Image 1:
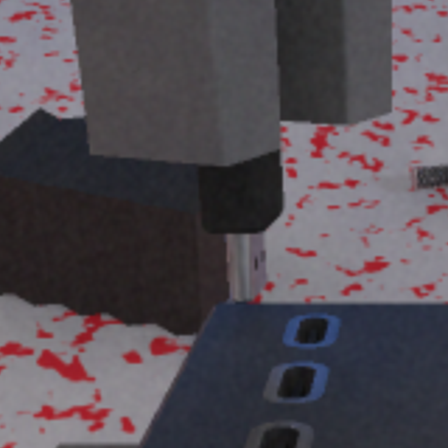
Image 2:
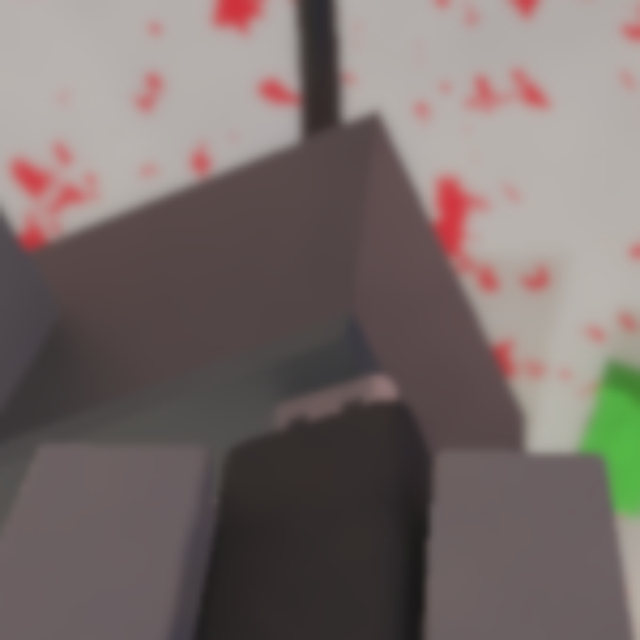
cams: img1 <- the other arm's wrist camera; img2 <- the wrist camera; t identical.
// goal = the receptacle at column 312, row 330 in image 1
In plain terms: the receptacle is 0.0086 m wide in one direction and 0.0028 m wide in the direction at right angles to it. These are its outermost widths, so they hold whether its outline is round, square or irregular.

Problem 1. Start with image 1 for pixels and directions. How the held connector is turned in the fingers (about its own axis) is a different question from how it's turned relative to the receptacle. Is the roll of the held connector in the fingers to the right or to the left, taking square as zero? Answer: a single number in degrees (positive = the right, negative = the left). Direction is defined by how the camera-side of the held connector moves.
19

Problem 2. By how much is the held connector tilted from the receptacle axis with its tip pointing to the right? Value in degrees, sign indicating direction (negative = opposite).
0

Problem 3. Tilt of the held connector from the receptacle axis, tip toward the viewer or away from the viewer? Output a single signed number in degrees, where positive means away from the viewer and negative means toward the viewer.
-2

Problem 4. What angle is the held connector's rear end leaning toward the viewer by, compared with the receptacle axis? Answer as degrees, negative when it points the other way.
-2

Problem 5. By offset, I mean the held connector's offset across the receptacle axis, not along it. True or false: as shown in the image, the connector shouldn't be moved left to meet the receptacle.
True

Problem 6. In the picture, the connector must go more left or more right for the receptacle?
More right

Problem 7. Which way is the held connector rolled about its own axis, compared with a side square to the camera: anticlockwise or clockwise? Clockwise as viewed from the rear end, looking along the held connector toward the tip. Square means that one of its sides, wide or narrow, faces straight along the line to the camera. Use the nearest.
clockwise

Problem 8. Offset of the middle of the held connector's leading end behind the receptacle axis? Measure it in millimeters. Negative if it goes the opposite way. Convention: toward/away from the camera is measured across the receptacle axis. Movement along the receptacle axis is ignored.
8
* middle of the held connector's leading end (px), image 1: (249, 293)
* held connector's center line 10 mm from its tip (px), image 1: (242, 190)
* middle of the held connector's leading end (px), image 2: (333, 403)
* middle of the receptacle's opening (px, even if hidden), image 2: (276, 512)
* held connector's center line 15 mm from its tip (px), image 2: (322, 527)
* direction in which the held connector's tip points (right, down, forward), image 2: [-0.04, -0.54, 0.84]
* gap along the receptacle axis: 2 mm
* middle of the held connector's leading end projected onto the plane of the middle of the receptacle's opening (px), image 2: (335, 391)
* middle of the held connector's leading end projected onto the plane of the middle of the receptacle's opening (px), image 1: (250, 308)
